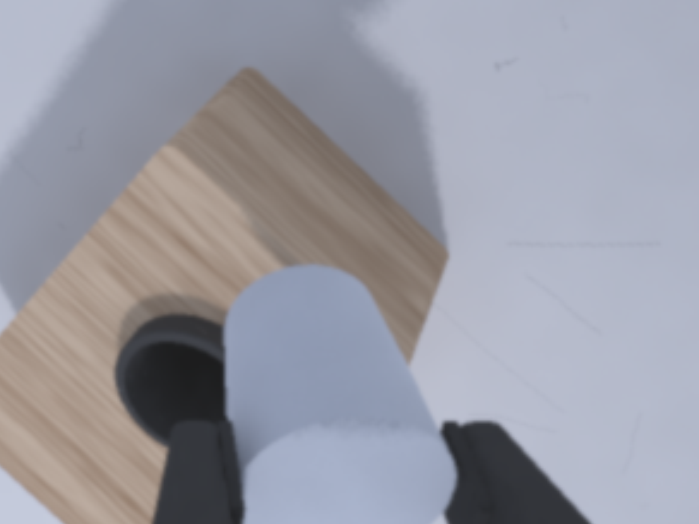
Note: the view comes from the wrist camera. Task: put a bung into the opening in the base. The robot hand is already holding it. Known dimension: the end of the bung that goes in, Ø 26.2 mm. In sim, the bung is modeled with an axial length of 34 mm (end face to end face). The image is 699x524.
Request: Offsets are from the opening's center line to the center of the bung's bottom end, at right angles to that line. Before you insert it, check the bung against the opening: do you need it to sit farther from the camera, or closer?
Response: Farther

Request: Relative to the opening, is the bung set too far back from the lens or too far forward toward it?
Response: Too far forward toward the lens, 36.2 mm.

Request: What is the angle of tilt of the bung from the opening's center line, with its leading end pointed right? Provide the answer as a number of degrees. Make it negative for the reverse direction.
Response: -26

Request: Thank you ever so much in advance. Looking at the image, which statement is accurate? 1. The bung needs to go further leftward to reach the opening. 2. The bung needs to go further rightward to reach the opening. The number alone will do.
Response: 1

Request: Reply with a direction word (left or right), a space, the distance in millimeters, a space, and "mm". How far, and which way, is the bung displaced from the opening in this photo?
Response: right 10.0 mm
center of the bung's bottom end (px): [299, 325]
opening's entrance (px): [186, 399]
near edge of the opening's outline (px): [212, 354]
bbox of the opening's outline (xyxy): [123, 341, 253, 453]
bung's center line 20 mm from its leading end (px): [323, 417]
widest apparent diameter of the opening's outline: 141 px
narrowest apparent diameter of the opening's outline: 97 px
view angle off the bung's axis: 41°
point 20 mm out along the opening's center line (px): [142, 468]
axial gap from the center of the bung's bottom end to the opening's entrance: 8.2 mm
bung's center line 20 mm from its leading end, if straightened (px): [256, 403]
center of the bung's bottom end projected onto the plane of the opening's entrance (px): [314, 298]
